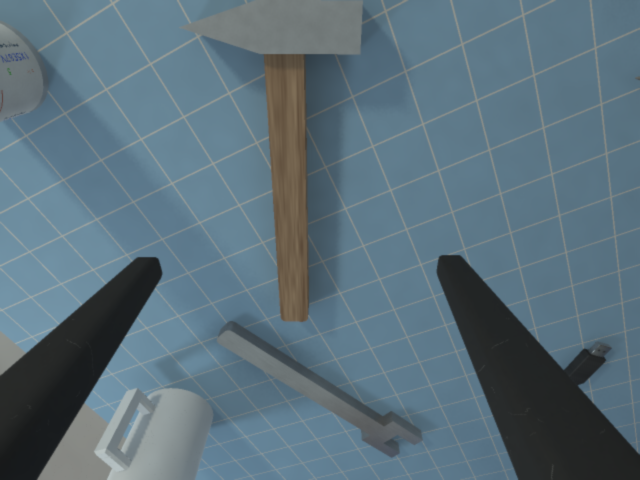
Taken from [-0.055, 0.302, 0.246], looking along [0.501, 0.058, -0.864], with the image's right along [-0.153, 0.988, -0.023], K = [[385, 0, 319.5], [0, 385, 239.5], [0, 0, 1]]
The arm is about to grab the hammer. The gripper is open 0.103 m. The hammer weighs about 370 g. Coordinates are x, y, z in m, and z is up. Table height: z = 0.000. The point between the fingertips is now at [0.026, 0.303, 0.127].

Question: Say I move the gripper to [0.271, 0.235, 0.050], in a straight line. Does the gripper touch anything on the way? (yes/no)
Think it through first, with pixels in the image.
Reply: Path of the gripper's tip: [297, 265] to [189, 438]
Height above the table: 0.127 m to 0.050 m
After 0.235 m, a finger hits the mug at [110, 451].
Answer: yes

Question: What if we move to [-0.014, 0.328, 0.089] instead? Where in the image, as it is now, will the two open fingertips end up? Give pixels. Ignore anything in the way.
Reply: [251, 142] and [503, 138]

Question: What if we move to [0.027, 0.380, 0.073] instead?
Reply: [354, 228] and [560, 226]
